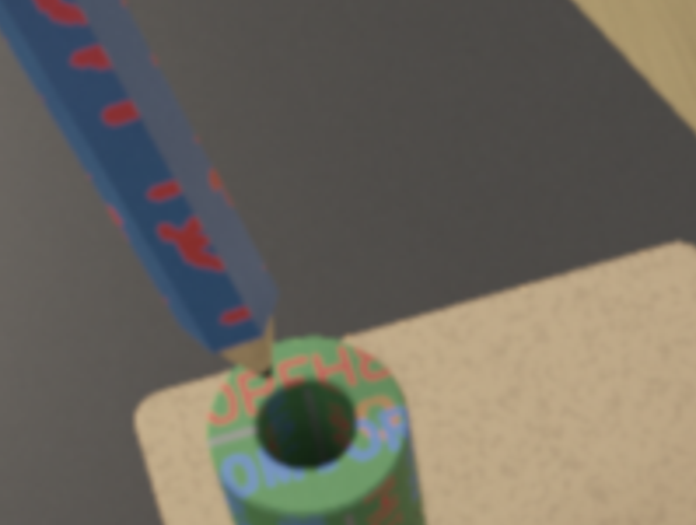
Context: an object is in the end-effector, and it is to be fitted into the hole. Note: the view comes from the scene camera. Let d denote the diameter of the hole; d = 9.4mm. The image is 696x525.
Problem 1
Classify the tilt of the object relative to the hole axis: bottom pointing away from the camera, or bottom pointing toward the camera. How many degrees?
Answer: Toward, 4°
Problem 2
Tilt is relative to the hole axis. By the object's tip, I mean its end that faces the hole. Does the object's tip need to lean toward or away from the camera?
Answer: It needs to lean away from the camera.
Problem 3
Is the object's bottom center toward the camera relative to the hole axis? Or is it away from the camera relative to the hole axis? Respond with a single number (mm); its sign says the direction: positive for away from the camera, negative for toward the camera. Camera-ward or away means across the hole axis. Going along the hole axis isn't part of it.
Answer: 1.3
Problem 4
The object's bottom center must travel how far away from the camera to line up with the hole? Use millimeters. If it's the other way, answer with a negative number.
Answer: -1.3
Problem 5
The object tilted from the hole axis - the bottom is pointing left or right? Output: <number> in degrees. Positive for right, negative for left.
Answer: 9
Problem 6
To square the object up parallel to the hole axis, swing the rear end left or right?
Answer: Right
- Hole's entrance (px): x=307, y=424
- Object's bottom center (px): x=267, y=375
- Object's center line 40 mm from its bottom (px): x=104, y=89
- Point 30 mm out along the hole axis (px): x=262, y=238
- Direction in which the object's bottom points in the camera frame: [0.18, 0.40, 0.90]
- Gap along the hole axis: 7.6 mm
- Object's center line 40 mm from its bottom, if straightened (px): x=193, y=95
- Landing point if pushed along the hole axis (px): x=279, y=418
